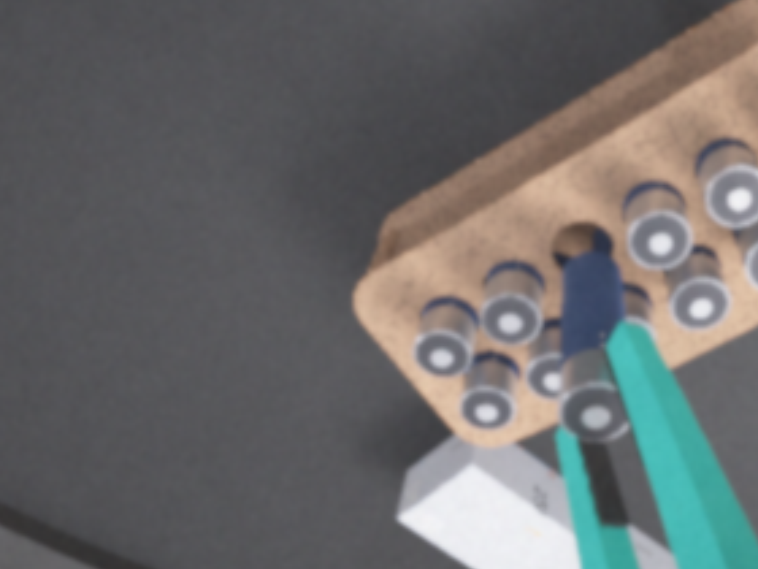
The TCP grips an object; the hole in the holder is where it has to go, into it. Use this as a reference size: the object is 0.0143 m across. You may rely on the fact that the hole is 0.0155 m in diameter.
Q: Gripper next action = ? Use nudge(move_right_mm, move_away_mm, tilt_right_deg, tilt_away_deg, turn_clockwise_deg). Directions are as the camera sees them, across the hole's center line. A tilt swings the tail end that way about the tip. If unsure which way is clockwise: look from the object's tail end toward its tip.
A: nudge(-1.9, -4.5, 0, 0, 0)
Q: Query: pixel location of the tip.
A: [591, 276]
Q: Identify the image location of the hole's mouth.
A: [582, 249]
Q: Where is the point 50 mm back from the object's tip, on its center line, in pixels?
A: [595, 414]
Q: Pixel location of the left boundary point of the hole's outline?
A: [550, 251]
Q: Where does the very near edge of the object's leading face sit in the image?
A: [590, 250]
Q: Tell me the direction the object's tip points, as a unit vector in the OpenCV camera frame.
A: [0.19, -0.41, 0.89]
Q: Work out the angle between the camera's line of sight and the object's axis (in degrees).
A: 31 degrees
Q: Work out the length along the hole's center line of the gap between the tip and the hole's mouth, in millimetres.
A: 5.3 mm
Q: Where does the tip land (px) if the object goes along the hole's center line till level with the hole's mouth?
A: [591, 265]
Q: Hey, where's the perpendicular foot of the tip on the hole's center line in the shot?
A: [583, 260]
